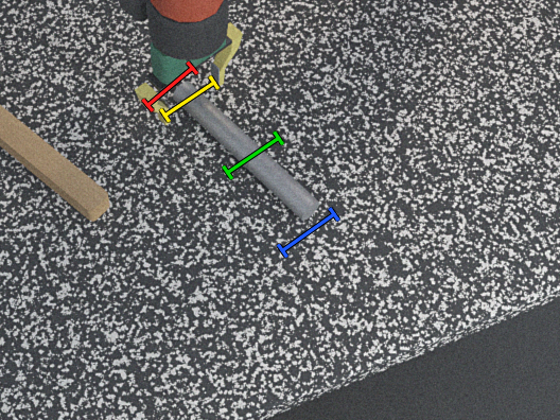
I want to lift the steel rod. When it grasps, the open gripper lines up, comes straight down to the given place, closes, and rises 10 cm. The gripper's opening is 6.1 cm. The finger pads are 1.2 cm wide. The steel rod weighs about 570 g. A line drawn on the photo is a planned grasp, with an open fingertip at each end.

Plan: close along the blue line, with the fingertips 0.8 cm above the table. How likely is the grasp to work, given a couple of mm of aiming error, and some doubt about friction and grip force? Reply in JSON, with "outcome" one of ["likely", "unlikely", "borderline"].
{"outcome": "unlikely"}
